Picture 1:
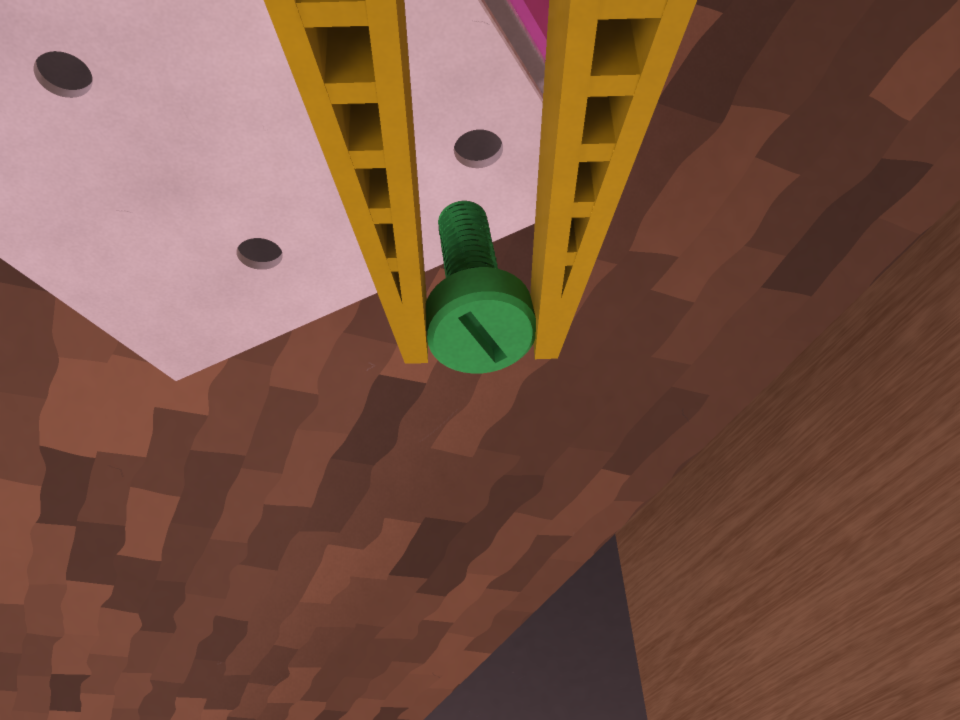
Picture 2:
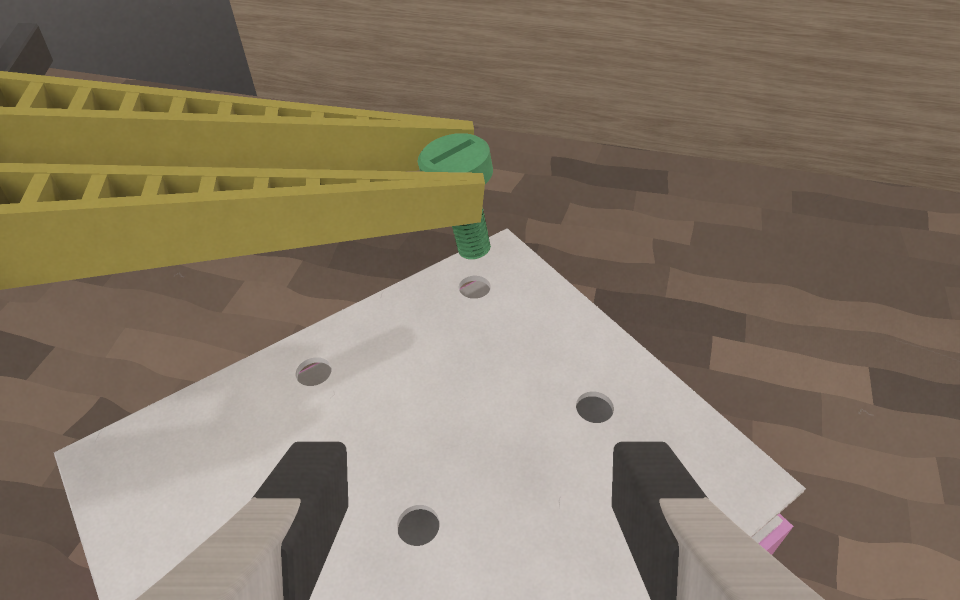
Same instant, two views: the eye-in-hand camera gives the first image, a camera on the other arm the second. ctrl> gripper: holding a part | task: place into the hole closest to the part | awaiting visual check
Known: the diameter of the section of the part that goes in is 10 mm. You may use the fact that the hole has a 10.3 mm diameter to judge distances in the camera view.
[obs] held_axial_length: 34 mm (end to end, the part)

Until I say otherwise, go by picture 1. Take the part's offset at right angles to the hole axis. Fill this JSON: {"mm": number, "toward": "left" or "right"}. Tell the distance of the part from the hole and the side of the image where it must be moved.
{"mm": 4.6, "toward": "right"}
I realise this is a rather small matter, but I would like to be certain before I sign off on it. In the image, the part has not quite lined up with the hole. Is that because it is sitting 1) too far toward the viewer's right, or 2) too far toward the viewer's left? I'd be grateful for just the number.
2
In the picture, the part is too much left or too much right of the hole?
Too much left
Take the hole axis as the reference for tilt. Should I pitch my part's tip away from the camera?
No.
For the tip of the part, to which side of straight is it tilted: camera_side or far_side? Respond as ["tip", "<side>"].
["tip", "far_side"]
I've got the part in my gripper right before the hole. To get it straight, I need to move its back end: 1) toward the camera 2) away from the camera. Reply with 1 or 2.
2
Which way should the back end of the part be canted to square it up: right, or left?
It should be canted left.
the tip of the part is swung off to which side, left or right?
left
